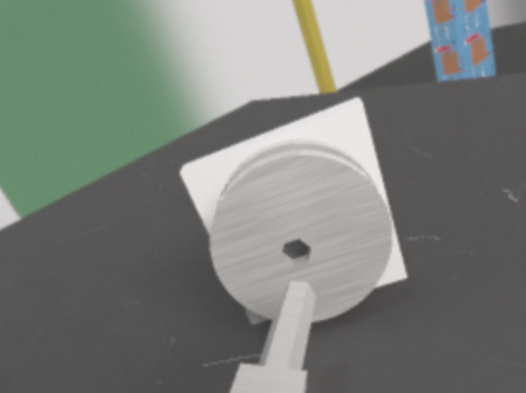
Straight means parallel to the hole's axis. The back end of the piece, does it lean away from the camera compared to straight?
No

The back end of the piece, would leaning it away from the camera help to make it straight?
Yes

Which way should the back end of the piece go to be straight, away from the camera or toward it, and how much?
Away from the camera, 2 degrees.

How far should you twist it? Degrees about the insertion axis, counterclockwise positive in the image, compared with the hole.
+21

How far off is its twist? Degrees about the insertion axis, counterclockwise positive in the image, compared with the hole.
-21

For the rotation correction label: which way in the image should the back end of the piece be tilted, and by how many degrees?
Right, 9°
